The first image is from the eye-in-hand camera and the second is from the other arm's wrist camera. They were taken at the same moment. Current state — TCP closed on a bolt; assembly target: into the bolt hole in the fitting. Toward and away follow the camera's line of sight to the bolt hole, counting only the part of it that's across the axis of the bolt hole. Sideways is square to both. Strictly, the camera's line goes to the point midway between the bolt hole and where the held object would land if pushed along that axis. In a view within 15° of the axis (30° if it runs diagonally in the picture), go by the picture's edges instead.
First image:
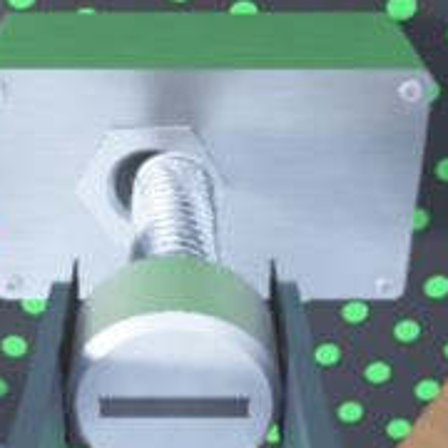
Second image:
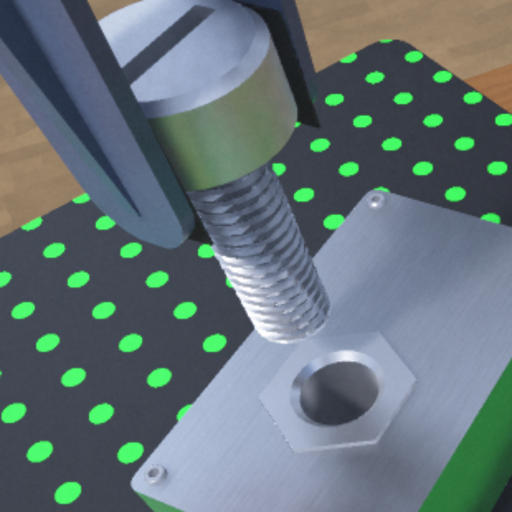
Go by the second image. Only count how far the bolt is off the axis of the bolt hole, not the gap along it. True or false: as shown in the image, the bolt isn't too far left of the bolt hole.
False
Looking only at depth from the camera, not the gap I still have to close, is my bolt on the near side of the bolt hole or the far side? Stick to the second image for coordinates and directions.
It's on the far side.
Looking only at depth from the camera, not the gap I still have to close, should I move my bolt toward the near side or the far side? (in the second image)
Toward the near side.
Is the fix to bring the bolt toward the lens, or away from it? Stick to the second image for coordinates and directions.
Toward the lens, 12.6 mm.
